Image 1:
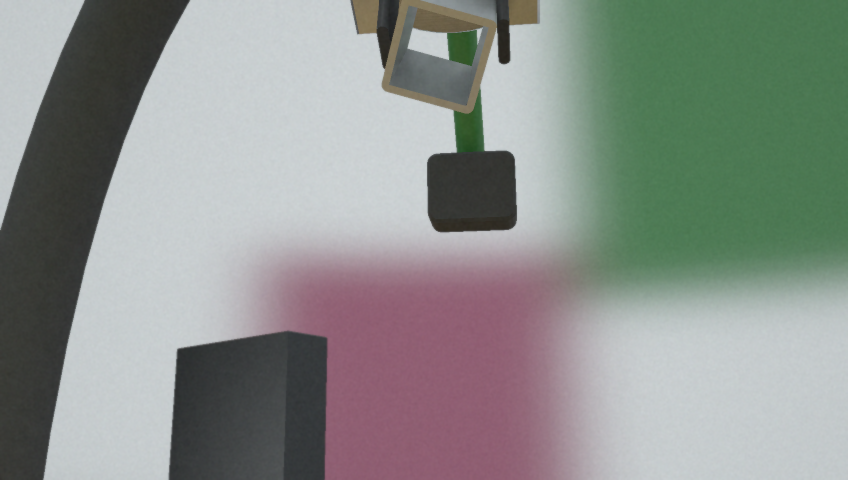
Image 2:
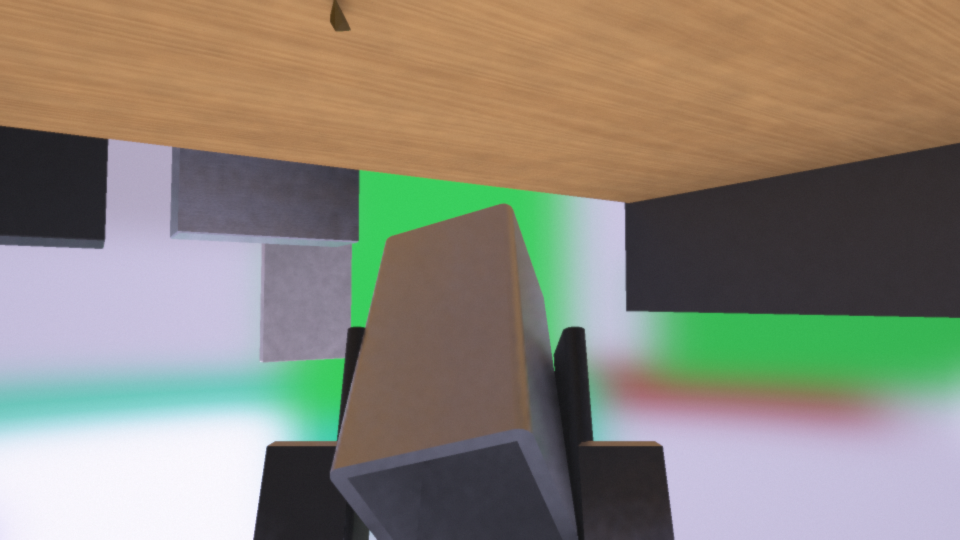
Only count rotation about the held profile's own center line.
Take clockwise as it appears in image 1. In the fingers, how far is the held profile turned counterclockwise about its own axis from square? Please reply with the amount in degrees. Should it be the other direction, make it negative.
-19

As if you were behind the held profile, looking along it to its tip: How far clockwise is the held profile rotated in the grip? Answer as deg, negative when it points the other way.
-19

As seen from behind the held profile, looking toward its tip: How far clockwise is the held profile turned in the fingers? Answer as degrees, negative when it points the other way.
-19

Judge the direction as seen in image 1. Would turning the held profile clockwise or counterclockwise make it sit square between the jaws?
counterclockwise
